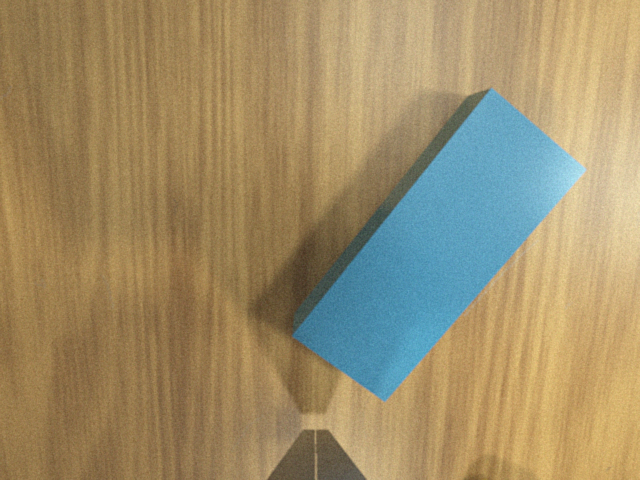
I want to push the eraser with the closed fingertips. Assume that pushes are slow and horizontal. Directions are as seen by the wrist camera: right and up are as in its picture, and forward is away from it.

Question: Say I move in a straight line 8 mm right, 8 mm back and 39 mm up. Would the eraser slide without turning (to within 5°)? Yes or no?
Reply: No

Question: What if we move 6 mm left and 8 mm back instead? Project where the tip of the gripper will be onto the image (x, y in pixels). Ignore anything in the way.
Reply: [285, 462]
